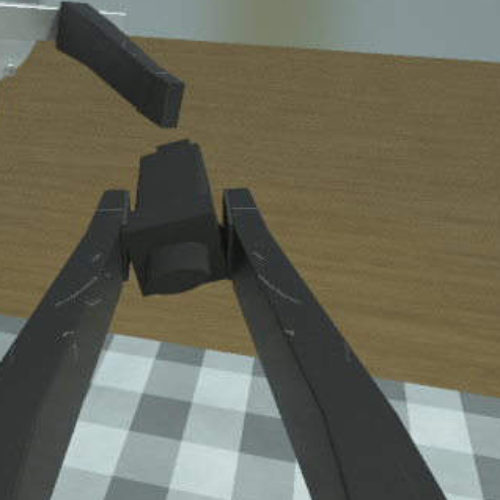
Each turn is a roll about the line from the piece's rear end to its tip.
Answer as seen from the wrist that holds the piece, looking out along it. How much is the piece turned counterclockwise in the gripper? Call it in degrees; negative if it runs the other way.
14
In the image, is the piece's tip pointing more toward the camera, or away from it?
away
